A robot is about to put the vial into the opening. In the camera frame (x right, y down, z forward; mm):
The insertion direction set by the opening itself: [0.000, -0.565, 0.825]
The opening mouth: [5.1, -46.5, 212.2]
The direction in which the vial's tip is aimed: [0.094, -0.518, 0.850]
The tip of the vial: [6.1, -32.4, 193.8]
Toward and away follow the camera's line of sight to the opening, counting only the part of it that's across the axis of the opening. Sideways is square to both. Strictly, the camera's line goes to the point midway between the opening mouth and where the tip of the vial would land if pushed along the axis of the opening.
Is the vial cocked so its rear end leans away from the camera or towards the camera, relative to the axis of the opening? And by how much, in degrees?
3° towards
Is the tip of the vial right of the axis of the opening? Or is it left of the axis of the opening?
right
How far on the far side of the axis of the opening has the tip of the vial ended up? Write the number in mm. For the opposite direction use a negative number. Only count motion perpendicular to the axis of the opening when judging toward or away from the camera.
1.3
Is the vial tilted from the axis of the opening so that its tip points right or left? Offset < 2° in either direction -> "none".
right
